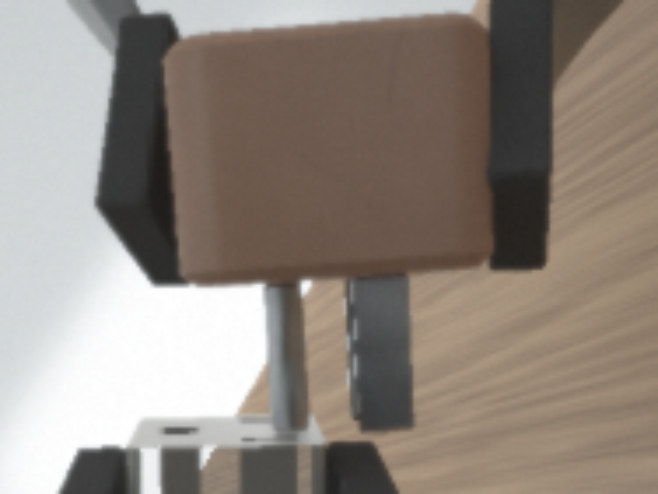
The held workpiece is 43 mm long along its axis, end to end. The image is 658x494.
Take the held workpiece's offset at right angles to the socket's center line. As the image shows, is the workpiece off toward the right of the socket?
Yes
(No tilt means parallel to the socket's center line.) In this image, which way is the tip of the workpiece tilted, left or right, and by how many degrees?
Right, 3 degrees
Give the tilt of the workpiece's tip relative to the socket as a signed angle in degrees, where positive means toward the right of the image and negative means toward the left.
+3°
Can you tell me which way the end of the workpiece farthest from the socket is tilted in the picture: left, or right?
Left
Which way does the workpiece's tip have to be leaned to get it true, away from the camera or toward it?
Away
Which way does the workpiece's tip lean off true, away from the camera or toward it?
Toward
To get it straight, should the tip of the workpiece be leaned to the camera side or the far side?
Lean it 3° to the far side.
